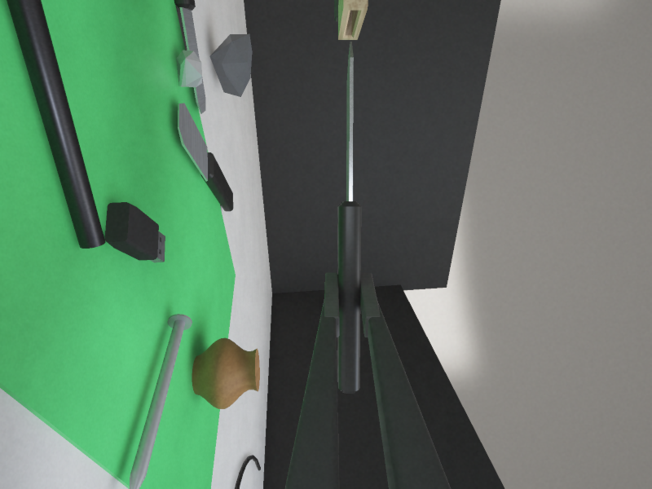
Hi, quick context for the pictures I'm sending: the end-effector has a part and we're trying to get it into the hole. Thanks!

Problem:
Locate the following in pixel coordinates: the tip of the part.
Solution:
x=350, y=49
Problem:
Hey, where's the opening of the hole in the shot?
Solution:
x=351, y=25
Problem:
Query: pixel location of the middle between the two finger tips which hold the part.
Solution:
x=348, y=281
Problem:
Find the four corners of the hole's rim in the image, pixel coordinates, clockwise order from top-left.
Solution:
x=350, y=11, x=358, y=11, x=351, y=37, x=344, y=37
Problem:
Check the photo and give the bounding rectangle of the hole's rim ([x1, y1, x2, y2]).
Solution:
[344, 11, 358, 37]
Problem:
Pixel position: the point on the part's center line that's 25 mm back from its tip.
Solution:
x=349, y=114
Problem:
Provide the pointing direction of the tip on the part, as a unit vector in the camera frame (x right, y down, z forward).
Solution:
[0.00, -0.99, -0.11]
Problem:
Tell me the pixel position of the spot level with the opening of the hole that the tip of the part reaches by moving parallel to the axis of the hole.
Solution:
x=350, y=30
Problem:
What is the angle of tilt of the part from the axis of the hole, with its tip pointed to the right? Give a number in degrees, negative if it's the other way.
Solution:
-1
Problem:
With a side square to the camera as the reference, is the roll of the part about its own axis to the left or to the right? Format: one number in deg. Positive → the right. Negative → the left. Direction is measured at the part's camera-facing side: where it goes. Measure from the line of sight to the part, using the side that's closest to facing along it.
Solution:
3
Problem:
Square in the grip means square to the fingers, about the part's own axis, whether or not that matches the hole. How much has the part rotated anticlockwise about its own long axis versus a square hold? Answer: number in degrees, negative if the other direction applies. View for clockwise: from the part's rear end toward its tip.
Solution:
0
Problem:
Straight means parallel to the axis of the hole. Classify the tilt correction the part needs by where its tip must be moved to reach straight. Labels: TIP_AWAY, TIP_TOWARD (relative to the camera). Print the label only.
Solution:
TIP_TOWARD
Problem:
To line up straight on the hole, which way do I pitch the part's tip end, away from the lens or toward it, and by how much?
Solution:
Toward the lens, 7°
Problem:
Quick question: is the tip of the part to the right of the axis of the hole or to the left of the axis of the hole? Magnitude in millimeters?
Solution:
0.3 mm left
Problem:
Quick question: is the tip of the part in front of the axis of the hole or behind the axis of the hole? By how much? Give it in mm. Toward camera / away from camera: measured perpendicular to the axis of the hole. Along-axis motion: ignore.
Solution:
5.0 mm behind
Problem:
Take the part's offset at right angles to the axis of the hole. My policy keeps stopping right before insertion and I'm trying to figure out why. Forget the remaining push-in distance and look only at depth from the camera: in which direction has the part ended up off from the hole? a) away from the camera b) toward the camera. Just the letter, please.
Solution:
a
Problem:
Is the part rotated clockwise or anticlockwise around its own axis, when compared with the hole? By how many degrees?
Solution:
2° anticlockwise
